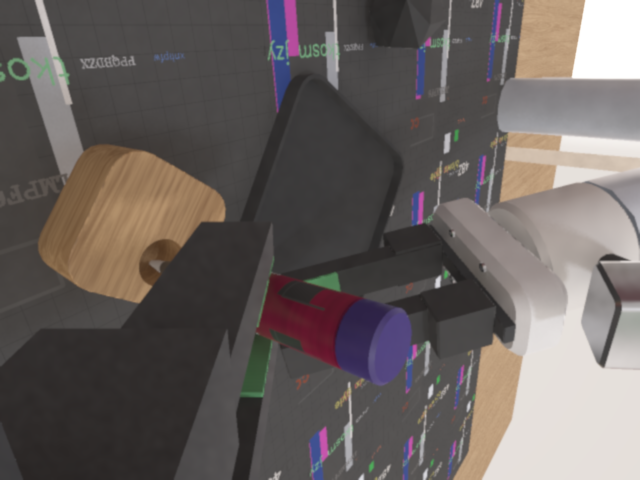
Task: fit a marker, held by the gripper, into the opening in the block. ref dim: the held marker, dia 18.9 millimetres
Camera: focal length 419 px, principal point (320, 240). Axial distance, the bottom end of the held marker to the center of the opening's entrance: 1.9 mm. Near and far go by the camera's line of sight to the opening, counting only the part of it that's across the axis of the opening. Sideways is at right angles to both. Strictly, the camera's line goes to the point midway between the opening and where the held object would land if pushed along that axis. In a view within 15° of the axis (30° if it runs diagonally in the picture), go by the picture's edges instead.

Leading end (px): (151, 262)
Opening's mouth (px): (162, 263)
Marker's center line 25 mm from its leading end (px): (186, 274)
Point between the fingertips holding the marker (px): (242, 286)
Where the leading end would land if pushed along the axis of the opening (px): (149, 261)

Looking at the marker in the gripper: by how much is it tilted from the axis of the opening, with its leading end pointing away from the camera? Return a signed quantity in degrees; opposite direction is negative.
3

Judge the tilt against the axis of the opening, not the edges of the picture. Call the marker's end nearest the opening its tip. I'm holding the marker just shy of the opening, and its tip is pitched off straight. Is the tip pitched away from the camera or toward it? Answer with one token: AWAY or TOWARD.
AWAY

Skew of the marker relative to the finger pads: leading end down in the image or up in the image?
Down

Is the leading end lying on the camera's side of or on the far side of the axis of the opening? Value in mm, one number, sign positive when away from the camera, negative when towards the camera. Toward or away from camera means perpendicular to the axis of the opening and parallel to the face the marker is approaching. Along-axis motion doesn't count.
-5.8

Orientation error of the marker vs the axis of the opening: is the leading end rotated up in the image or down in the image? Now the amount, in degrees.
3° down

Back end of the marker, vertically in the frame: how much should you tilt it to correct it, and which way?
3°, down
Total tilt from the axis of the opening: 5°
